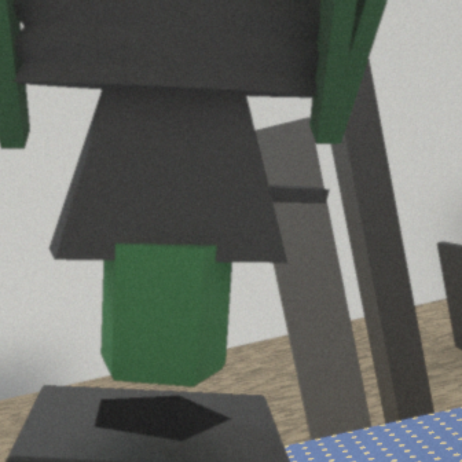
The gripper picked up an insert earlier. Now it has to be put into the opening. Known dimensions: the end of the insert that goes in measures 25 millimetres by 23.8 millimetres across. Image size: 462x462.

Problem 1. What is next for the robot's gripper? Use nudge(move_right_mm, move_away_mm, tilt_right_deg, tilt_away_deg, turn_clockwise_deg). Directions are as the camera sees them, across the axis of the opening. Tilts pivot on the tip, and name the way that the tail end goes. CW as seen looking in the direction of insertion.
nudge(-0.1, -0.6, 0, 0, 12)
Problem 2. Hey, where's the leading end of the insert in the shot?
(160, 369)
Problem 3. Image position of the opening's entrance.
(157, 415)
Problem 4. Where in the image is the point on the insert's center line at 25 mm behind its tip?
(166, 240)
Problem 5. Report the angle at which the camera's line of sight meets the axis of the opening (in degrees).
71
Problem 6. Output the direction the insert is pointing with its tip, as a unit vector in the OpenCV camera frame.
[-0.04, 0.97, 0.22]
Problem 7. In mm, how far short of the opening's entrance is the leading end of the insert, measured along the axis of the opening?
9.1 mm
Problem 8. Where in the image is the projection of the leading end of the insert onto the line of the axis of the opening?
(159, 370)
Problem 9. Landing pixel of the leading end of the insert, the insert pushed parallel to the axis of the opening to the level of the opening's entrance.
(157, 414)
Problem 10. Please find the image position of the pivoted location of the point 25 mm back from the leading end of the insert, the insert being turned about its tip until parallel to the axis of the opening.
(166, 240)
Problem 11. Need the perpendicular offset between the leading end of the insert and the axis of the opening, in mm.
0.6
